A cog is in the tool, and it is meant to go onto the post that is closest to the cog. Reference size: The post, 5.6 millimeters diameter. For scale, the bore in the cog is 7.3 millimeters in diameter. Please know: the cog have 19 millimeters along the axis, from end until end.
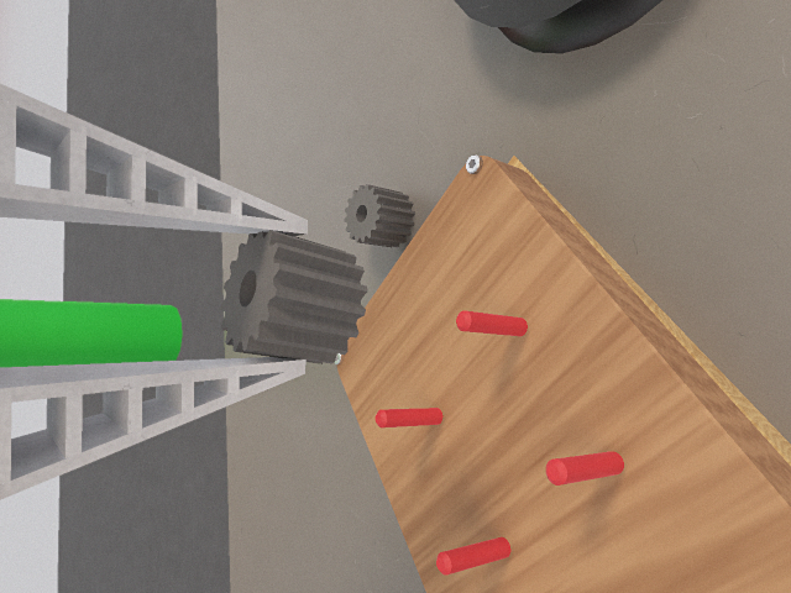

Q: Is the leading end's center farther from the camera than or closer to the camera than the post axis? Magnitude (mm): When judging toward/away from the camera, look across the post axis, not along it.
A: 4 mm closer

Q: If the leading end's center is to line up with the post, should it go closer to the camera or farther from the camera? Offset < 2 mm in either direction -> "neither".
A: Farther

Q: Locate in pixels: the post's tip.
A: [460, 320]

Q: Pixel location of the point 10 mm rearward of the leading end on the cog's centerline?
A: [291, 298]

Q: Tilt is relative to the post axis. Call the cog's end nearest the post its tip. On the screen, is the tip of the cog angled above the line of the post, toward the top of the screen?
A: No

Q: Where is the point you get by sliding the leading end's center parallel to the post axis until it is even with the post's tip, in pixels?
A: [471, 322]

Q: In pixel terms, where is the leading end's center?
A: [332, 307]

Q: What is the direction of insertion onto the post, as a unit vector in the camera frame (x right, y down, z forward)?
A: [0.78, 0.10, 0.62]

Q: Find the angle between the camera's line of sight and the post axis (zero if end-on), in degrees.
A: 45

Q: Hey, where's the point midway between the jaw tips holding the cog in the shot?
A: [298, 296]

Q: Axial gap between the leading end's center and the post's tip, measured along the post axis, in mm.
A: 43 mm

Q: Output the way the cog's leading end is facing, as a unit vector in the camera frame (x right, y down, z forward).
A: [0.76, 0.20, 0.61]
